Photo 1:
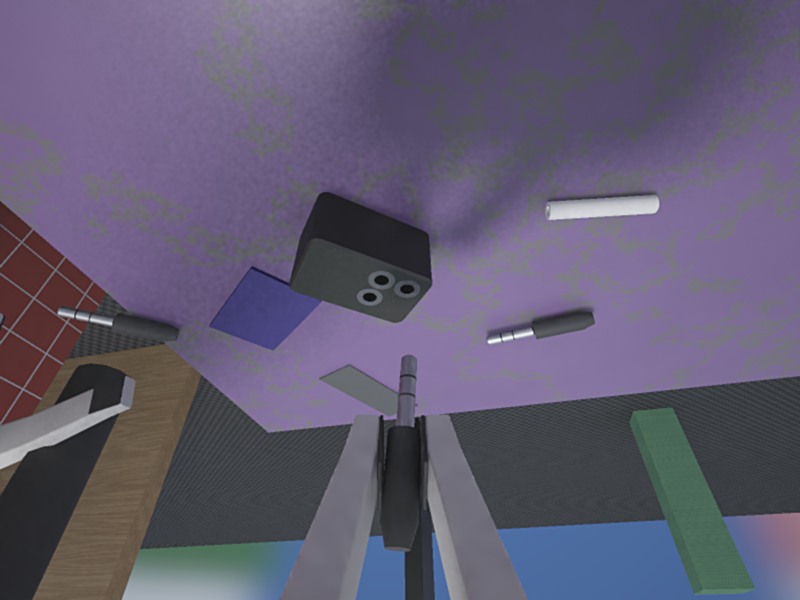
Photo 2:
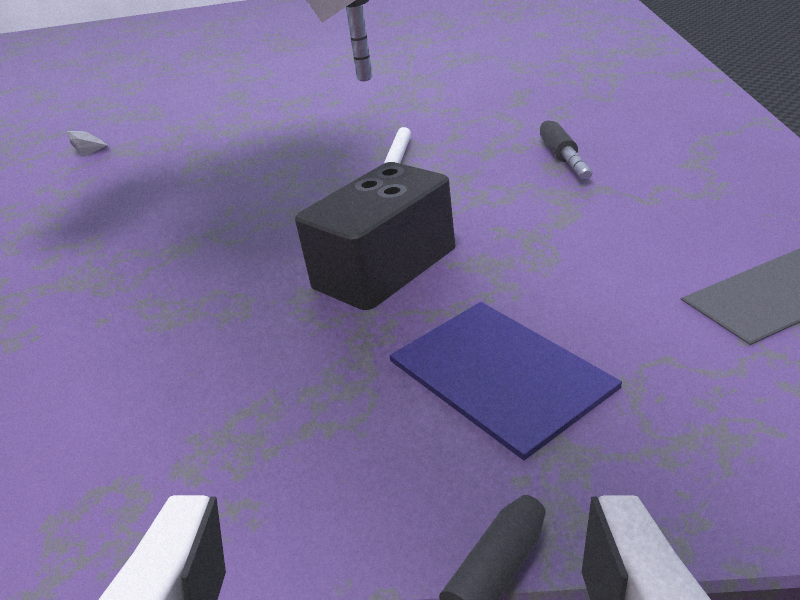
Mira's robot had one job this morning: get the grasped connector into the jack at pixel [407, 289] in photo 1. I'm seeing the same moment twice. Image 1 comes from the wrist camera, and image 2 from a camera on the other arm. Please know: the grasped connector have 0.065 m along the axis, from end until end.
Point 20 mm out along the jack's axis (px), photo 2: (383, 127)
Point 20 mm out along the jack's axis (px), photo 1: (407, 323)
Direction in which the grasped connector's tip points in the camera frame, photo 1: [0.07, -0.78, 0.63]
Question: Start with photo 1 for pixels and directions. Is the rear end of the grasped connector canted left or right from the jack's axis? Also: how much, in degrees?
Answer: 4° left
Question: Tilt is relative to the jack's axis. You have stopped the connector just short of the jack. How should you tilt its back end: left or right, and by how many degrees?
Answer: Right, 4°
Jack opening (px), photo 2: (389, 172)
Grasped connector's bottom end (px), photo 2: (365, 79)
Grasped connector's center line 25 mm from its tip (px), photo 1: (405, 418)
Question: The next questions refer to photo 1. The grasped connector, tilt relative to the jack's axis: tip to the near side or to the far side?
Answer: Near side
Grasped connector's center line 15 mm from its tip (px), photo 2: (359, 41)
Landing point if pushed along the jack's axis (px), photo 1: (407, 282)
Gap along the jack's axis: 41 mm
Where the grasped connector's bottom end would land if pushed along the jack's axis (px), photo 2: (379, 171)
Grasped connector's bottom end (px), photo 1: (409, 357)
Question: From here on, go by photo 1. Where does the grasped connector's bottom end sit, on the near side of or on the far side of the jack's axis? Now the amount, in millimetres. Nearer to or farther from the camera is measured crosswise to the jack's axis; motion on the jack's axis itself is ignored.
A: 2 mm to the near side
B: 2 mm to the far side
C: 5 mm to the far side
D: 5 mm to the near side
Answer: D
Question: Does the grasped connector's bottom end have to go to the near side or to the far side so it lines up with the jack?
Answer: Far side
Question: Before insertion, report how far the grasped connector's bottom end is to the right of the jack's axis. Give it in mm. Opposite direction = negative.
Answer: 0
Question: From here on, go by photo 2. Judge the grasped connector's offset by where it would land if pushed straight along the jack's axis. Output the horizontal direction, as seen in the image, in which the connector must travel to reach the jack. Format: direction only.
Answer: right
